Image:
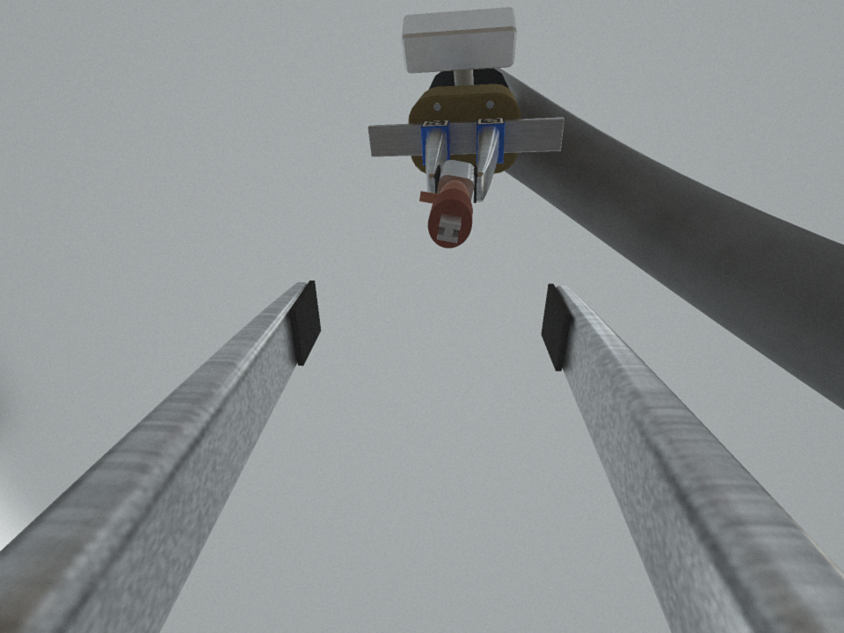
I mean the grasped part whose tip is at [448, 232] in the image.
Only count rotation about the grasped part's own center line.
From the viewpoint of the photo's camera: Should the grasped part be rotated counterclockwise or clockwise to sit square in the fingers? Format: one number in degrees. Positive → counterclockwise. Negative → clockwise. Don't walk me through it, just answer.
12
